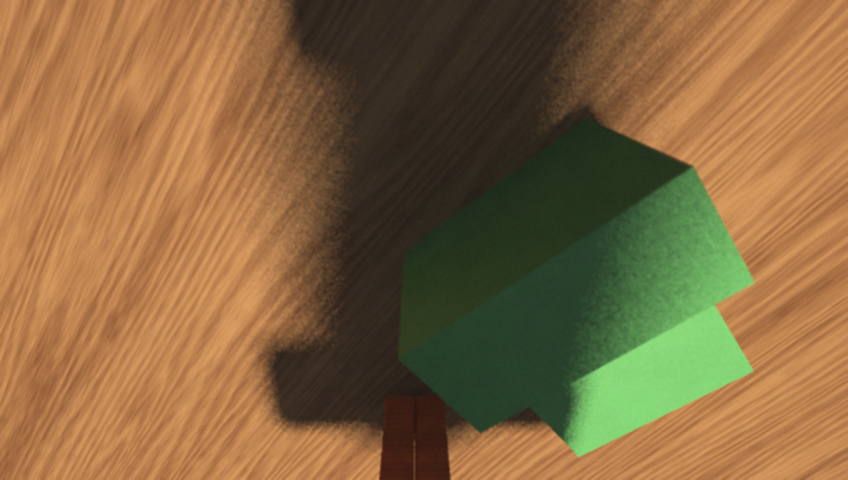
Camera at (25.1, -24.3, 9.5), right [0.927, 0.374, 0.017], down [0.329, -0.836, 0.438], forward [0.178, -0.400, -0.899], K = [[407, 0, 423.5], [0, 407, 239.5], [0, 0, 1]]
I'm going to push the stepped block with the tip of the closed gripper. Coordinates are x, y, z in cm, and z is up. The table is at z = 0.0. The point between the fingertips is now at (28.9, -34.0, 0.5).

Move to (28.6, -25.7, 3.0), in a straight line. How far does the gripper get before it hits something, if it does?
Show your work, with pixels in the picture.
Path of the gripper's tip: (414, 414) to (573, 208)
Height above the table: 0.5 cm to 3.0 cm
After 3.0 cm, a finger hits the stepped block at (465, 344).
Answer: About 3.0 cm
